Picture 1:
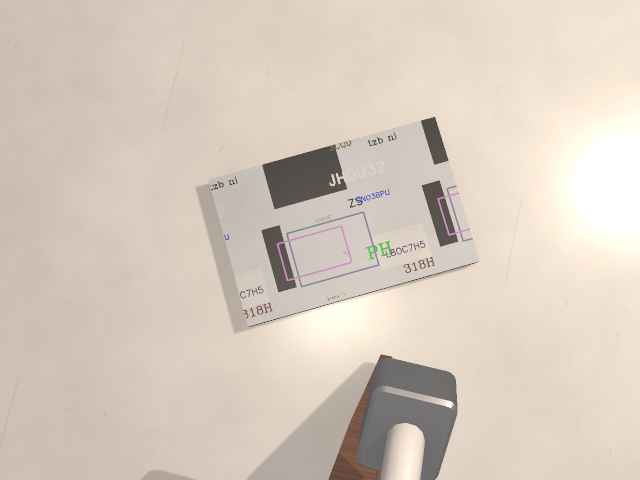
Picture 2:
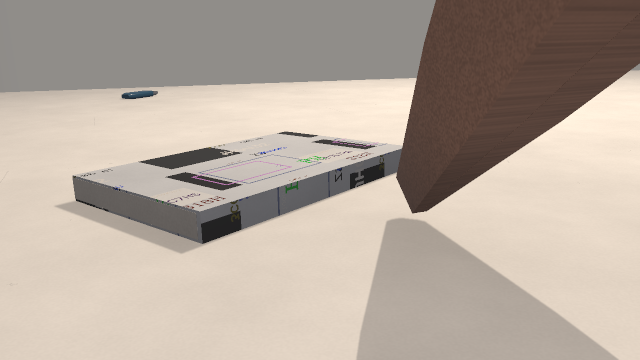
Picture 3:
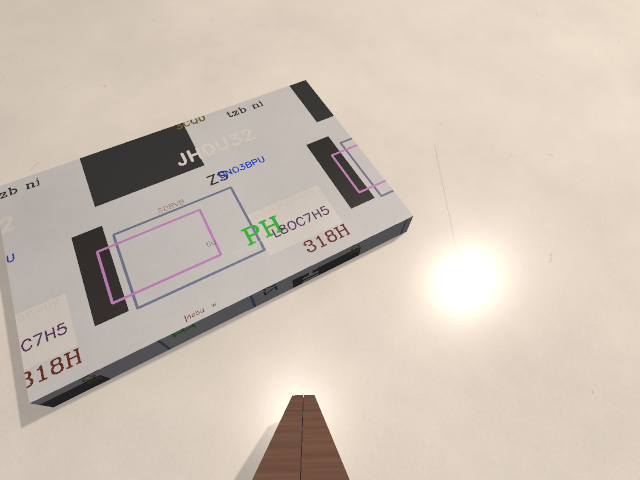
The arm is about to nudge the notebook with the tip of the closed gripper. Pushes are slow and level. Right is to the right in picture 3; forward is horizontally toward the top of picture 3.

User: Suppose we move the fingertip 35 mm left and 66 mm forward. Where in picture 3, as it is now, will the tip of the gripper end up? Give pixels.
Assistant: (213, 219)

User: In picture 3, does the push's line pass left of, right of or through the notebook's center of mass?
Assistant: Through it

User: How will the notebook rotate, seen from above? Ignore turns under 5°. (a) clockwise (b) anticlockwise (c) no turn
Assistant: c
